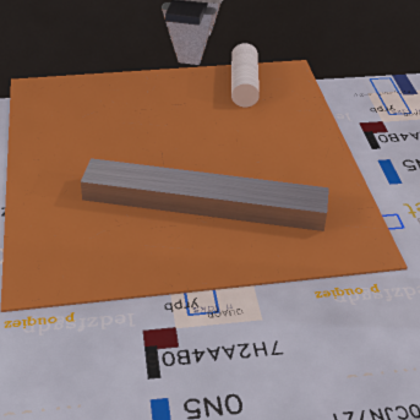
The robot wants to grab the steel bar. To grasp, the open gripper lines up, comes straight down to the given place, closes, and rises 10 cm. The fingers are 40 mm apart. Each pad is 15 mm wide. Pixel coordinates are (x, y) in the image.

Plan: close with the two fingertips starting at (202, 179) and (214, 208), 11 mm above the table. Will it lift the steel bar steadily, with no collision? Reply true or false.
false
